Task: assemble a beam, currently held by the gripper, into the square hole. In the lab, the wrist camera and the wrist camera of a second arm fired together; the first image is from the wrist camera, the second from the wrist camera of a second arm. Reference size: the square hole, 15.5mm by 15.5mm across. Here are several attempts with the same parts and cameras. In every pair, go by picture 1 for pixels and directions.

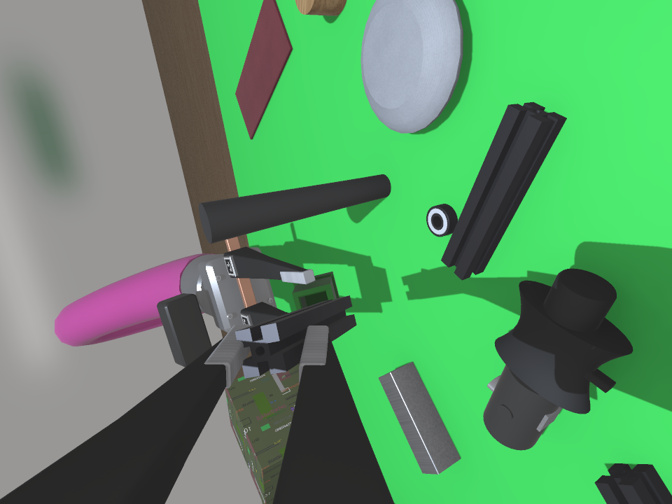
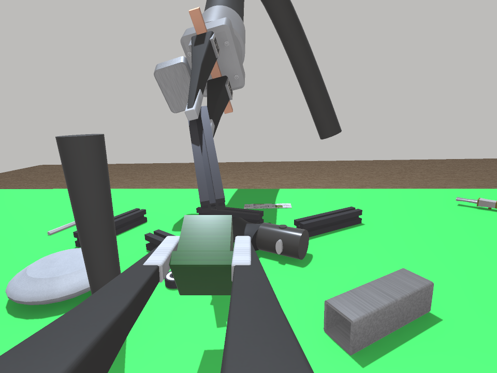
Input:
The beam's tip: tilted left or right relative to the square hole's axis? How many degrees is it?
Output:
right, 19.5°

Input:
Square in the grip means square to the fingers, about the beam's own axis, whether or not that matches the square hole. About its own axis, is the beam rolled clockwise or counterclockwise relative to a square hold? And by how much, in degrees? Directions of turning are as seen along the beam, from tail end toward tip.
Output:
counterclockwise, 14.3°

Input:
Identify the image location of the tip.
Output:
(339, 313)

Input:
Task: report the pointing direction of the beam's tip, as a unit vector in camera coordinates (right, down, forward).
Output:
[0.32, 0.00, 0.95]

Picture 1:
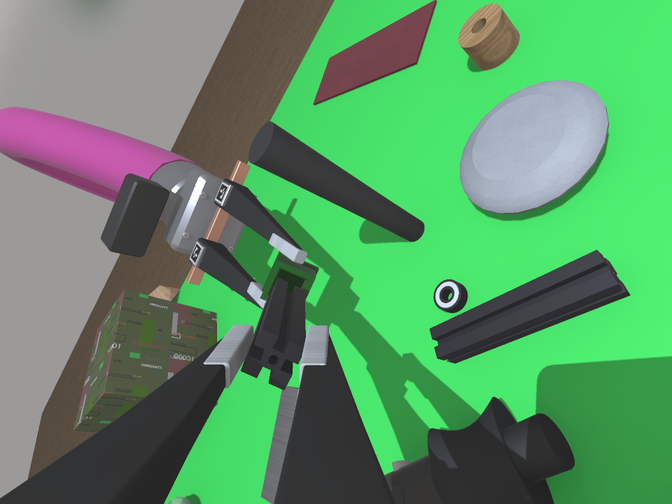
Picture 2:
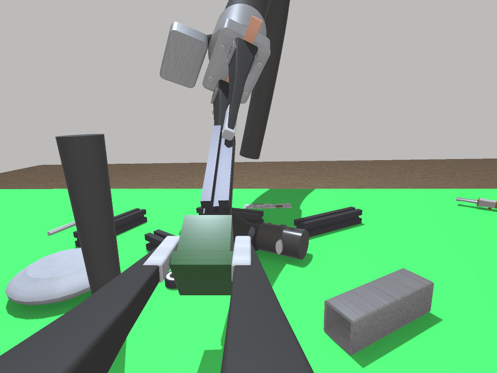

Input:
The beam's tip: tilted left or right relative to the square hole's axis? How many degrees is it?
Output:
left, 1.3°

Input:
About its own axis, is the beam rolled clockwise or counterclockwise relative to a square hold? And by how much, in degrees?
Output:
clockwise, 27.1°

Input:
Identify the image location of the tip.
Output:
(285, 296)

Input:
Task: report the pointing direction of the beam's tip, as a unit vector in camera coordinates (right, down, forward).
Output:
[-0.08, -0.14, 0.99]
